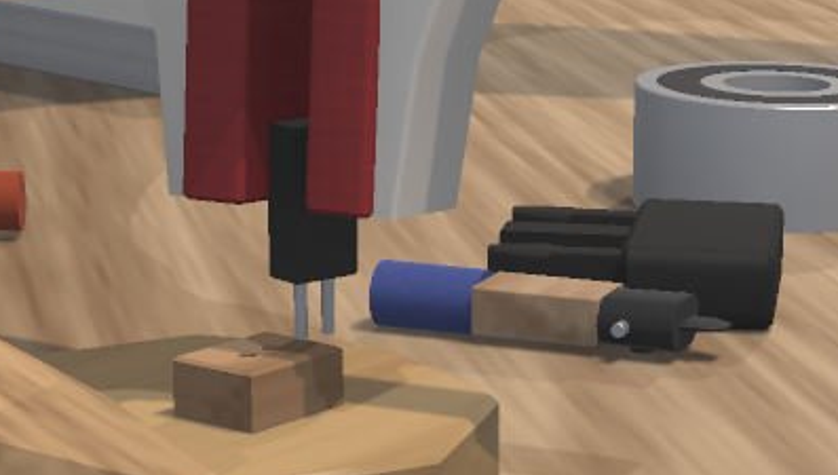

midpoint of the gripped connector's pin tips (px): [314, 335]
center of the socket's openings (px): [258, 351]
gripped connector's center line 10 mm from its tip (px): [313, 241]
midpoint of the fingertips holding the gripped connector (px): [313, 201]
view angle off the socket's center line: 75 degrees
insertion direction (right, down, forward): [-0.03, 0.96, 0.29]
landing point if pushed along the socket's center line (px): [314, 336]
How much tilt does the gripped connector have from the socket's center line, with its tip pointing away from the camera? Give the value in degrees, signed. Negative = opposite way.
0
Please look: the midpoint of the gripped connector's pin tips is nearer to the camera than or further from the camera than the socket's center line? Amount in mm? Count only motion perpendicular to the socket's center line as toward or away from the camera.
5.7 mm further
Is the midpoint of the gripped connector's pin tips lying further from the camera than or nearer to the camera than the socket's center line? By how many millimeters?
5.7 mm further
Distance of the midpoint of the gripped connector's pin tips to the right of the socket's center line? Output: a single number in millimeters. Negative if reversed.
5.7
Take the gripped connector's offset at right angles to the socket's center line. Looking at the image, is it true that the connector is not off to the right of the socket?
No
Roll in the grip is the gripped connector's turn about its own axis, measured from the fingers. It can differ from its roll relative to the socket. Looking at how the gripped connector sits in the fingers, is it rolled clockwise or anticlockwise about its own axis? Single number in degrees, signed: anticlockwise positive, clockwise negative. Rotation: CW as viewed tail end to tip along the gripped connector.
-24
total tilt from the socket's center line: 0 degrees
